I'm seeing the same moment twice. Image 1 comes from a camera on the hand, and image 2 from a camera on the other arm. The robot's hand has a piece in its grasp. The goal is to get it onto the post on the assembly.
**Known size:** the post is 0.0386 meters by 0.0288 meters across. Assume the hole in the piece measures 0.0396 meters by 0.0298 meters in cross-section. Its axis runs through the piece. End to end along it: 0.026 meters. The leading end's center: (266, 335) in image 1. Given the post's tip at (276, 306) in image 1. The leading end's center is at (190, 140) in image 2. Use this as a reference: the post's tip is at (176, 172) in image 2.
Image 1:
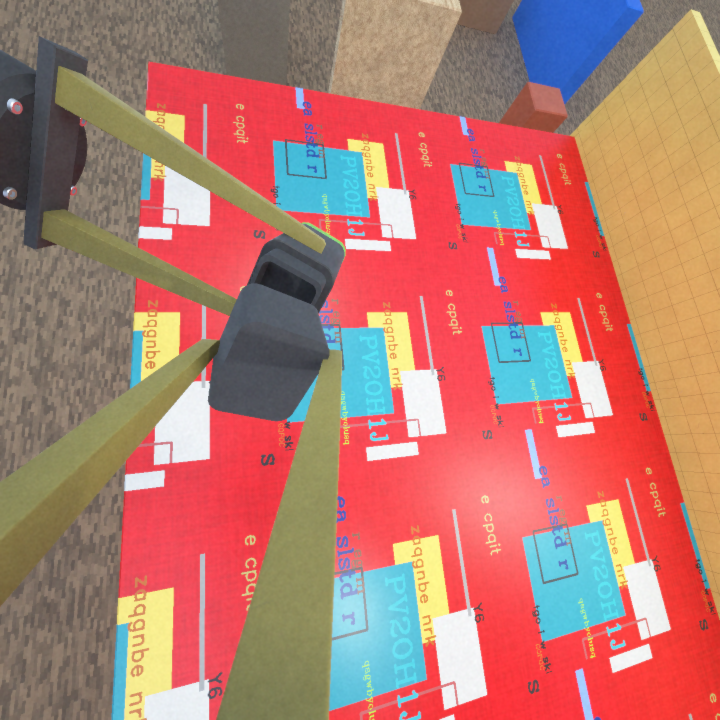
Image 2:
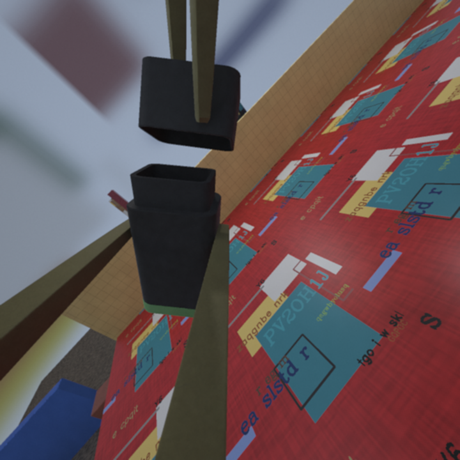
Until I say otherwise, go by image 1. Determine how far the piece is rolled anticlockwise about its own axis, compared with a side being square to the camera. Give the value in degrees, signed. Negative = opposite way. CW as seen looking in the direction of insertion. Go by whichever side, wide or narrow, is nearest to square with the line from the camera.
-25

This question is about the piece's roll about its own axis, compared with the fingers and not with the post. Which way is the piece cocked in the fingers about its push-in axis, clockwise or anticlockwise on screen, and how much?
clockwise, 28°

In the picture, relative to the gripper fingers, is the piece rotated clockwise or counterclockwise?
It's rotated clockwise.

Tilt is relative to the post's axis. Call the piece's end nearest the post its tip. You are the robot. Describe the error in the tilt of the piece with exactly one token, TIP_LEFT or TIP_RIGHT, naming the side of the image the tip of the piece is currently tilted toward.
TIP_LEFT

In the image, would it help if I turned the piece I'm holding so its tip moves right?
Yes

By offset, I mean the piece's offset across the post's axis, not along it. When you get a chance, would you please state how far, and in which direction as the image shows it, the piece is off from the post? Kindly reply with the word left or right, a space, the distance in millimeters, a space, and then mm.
left 1.4 mm

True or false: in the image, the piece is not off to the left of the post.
False

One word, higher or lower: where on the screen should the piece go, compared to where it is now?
higher

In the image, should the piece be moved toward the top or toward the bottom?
Top

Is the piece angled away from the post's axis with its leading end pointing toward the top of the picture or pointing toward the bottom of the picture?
up

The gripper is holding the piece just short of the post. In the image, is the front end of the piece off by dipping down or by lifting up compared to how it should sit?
up
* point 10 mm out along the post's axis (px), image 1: (270, 314)
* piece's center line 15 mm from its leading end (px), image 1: (267, 358)
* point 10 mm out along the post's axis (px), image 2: (175, 151)
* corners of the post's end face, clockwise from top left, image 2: (126, 176), (150, 162), (216, 169), (209, 184)
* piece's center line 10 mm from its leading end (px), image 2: (193, 118)
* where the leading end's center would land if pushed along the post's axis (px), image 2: (191, 172)
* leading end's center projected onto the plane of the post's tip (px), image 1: (275, 321)
